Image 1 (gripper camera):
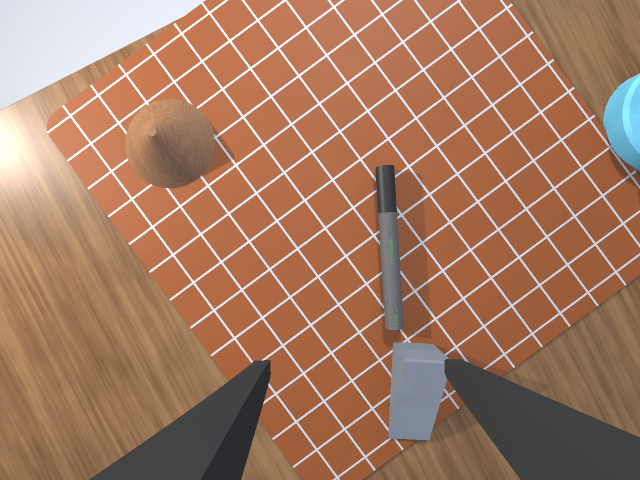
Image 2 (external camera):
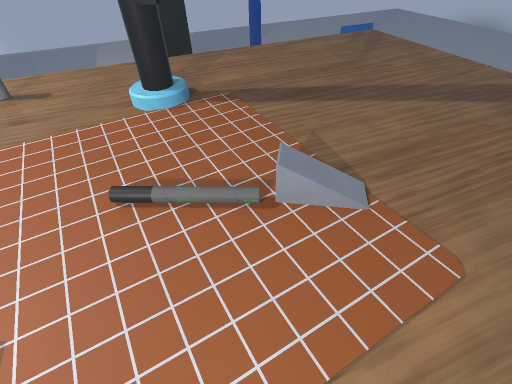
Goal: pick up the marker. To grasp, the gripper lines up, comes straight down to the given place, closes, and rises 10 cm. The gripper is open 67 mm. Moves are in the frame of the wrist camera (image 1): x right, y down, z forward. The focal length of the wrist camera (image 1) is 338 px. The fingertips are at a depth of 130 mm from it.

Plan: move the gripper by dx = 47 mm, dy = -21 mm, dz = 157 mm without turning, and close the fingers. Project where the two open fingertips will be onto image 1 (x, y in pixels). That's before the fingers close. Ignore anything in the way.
(353, 273) and (432, 272)

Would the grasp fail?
Yes

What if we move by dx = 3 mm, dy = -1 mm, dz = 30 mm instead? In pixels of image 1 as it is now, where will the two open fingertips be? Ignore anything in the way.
(286, 341) and (427, 340)

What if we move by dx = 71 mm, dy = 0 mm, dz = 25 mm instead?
(432, 347) and (578, 346)

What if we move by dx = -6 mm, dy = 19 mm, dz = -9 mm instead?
(251, 430) and (437, 429)

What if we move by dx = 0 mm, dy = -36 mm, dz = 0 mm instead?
(270, 275) and (444, 274)
